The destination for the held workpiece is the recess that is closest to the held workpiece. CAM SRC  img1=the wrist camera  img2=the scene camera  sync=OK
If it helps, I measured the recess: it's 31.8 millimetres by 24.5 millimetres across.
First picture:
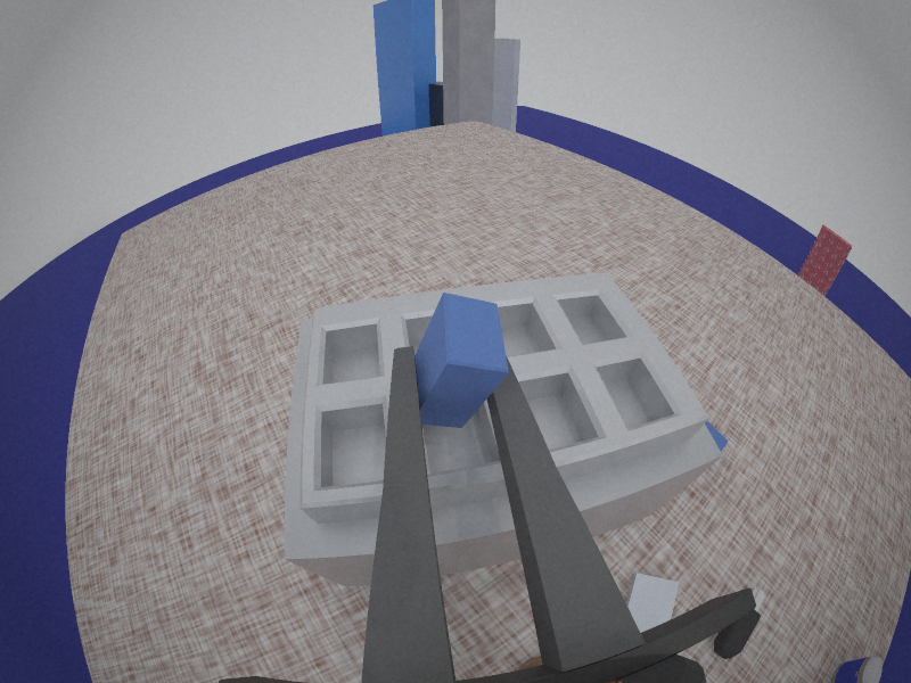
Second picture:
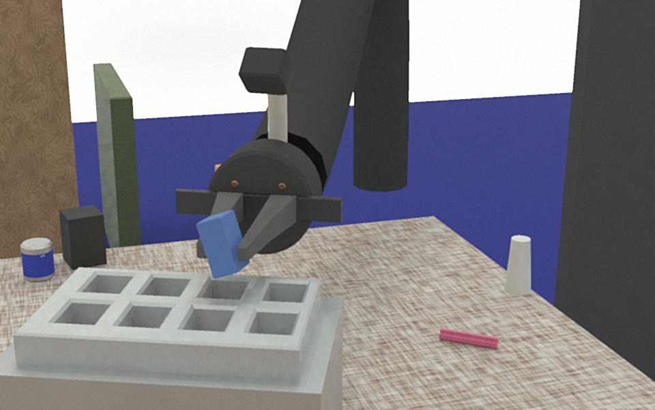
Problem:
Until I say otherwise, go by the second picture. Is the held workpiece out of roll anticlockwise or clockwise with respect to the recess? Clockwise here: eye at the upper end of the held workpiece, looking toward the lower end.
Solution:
clockwise
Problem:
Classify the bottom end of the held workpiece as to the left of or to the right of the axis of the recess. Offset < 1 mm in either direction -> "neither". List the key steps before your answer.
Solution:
Lower end at (232, 271), recess at (224, 287)
Gap along the axis ≈ 13.5 mm
Pushed straight in, it lands at (232, 291)
Its miss has a component of 7.8 px to the right
Scale that way ≈ 1.61 px/mm
Offset = 7.8 / 1.61 = 4.8 mm
Answer: right
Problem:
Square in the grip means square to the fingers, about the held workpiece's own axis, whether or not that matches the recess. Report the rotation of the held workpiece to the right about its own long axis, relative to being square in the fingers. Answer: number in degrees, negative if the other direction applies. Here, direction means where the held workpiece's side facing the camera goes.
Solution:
-5
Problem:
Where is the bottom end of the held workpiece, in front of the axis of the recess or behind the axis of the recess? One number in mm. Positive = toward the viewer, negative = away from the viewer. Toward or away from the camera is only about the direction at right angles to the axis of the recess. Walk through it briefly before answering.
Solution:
The second picture: lower end at (232, 271), recess at (224, 287)
The first picture: lower end at (435, 394), recess at (457, 425)
Let g be the gap along the axis, d the offset away from the second picture's camera, and s the offset to the right in the second picture
s ≈ 4.9 mm
In the second picture it looks 10.0 mm out along the axis: 0.92 g + 0.38 d = 10.0
In the first picture it looks 10.3 mm out along the axis: 0.51 g - 0.79 d - 0.35 s = 10.3
Solving: g = 13.5 mm, d = -6.5 mm
Answer: +6.5
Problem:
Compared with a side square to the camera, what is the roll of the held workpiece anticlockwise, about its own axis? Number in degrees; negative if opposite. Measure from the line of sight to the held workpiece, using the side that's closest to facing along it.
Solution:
-23
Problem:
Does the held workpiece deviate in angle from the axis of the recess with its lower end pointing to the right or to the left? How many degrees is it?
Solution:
right, 16 deg
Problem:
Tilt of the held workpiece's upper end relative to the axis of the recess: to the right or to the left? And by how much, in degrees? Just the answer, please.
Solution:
left, 16 deg
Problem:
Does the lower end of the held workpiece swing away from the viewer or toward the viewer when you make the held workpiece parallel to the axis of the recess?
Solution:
away
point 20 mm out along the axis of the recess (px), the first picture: (456, 392)
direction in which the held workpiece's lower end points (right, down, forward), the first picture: [-0.33, 0.59, 0.74]
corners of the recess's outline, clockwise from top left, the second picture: (211, 277), (248, 278), (239, 298), (199, 296)
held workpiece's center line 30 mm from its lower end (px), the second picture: (217, 225)
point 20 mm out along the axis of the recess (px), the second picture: (224, 257)
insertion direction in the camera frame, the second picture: [0.00, 0.95, 0.31]
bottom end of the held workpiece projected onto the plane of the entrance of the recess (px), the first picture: (437, 415)
